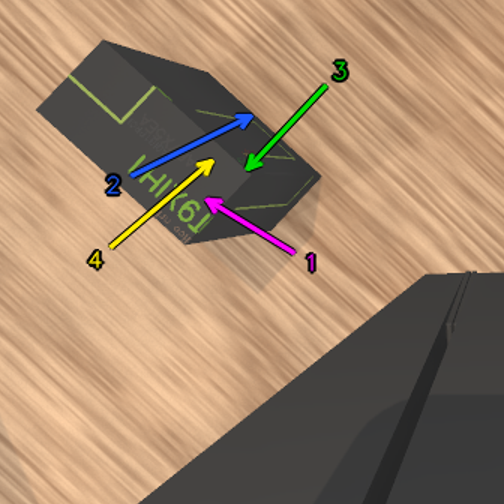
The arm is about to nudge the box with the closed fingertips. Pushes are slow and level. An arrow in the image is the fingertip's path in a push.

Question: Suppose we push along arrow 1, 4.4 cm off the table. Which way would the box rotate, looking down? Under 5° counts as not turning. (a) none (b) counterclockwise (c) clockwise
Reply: c
